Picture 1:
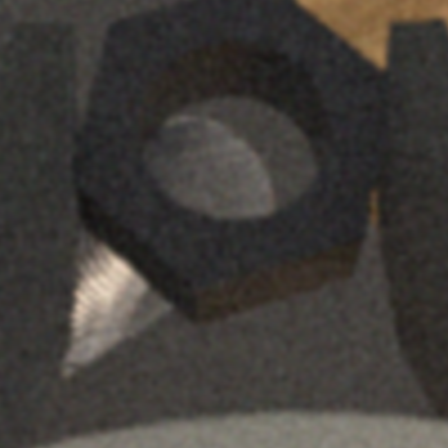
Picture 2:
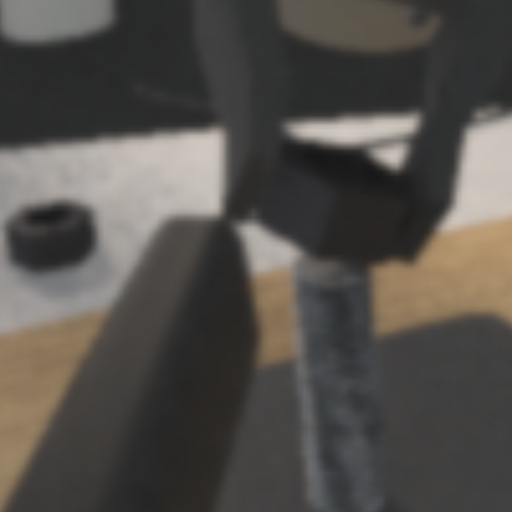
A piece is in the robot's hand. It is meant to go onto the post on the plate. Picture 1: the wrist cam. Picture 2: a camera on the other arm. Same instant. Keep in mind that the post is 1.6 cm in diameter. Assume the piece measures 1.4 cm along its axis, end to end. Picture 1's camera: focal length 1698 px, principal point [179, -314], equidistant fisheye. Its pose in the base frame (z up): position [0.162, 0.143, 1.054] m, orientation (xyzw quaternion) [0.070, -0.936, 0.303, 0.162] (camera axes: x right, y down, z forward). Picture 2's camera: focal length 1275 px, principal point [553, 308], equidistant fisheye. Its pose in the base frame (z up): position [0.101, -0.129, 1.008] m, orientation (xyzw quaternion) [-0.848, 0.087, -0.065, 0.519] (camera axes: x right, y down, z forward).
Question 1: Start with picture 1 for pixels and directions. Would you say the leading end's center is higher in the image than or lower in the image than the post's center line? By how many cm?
0.05 cm lower
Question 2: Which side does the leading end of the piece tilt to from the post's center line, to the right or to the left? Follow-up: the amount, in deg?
20° right
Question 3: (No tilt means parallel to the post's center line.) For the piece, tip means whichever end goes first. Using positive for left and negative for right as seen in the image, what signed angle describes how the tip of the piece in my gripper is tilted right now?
-20°
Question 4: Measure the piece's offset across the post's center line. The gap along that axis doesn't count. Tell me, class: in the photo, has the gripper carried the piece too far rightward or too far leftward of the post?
It has carried it too far rightward.
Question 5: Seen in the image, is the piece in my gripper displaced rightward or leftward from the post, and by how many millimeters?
Rightward, 0.8 mm
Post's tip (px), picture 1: [198, 190]
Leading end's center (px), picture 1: [229, 178]
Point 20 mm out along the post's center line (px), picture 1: [282, 121]
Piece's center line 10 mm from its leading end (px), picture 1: [233, 141]
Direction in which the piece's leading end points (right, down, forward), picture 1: [0.00, 0.58, 0.82]
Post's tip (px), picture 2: [330, 262]
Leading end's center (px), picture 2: [324, 232]
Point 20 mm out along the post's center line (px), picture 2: [324, 162]
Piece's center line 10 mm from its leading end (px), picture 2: [340, 184]
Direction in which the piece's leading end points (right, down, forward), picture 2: [-0.35, 0.87, 0.34]
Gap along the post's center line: 0.58 cm
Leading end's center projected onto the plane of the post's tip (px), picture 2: [325, 261]
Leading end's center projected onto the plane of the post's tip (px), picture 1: [207, 196]
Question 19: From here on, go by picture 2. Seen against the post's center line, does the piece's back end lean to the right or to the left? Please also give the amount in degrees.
20° right
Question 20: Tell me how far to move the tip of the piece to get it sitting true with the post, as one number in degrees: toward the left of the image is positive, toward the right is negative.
-20°
